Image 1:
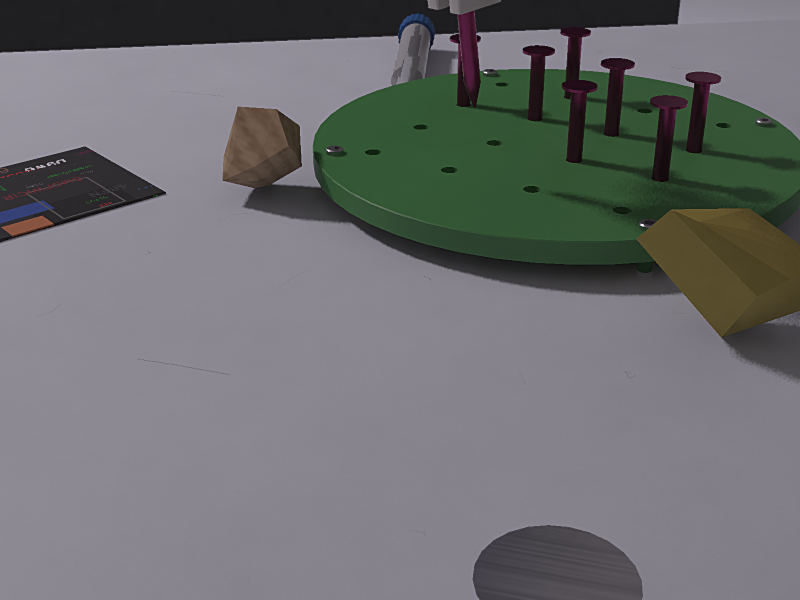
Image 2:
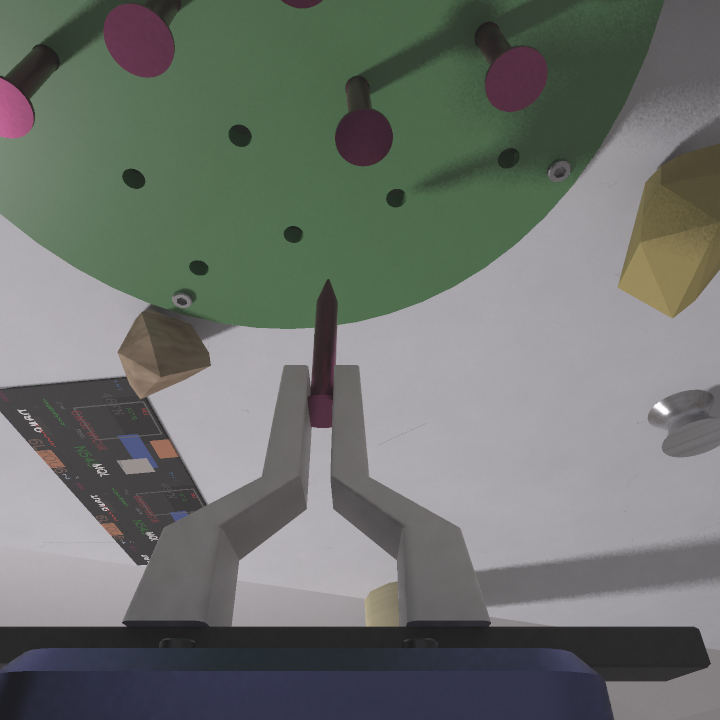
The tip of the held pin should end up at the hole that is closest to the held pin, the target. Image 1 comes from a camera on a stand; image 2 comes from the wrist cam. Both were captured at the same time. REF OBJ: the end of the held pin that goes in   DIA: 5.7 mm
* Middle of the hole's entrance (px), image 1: [449, 170]
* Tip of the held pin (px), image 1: [474, 107]
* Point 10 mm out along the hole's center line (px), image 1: [449, 143]
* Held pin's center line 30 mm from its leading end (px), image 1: [466, 19]
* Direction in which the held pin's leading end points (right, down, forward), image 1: [0.12, 0.87, 0.48]
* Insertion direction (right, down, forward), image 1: [0.00, 0.88, 0.47]
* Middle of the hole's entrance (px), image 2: [293, 234]
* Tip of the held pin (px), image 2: [328, 280]
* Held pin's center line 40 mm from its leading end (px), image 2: [322, 404]
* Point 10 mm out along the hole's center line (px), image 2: [292, 254]
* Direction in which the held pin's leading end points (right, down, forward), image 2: [0.00, -0.79, 0.61]
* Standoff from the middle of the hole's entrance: 25.5 mm
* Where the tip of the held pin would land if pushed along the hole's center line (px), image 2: [326, 227]
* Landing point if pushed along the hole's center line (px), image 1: [472, 177]
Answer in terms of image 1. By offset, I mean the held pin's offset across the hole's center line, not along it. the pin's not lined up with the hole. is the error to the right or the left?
to the right
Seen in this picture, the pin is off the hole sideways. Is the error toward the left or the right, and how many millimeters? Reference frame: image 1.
Toward the right, 8.2 mm
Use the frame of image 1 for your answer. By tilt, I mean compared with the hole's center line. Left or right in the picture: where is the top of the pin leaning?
Left
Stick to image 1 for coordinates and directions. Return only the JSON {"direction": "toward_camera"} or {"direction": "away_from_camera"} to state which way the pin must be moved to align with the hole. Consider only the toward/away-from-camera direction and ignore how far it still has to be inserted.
{"direction": "away_from_camera"}
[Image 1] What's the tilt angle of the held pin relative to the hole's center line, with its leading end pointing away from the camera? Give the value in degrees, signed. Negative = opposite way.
1
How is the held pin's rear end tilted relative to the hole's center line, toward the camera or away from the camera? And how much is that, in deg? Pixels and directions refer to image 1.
Toward, 1°
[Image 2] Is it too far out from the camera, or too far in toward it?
Too far in toward the camera, 3.0 mm.
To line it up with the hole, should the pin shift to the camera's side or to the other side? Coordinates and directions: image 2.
the other side
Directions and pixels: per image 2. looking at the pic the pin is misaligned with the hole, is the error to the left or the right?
to the right
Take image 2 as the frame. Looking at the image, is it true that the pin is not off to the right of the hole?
No
